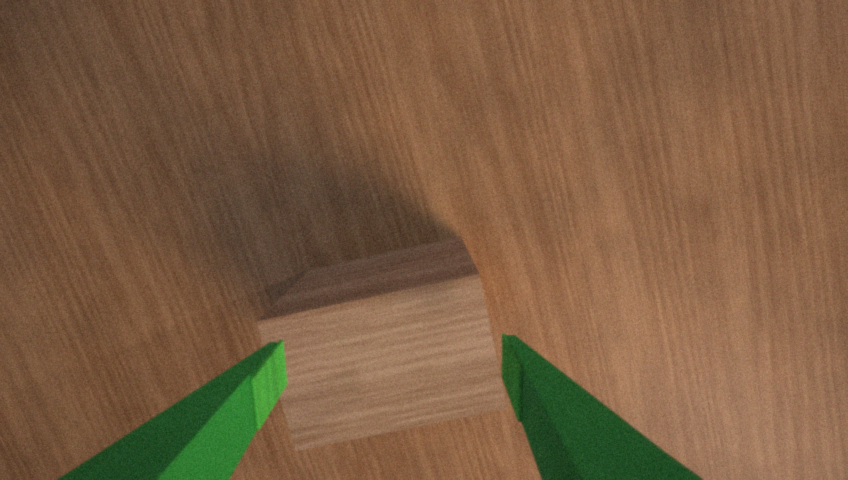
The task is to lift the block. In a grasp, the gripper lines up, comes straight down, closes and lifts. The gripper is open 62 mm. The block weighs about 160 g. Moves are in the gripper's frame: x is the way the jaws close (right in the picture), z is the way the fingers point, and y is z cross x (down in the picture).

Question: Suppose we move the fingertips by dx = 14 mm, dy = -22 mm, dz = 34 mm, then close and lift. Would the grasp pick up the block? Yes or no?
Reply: No

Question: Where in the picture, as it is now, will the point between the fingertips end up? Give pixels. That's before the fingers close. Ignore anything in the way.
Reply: [437, 255]

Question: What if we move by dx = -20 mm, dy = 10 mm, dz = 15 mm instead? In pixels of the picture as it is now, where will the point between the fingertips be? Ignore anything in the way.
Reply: [337, 367]
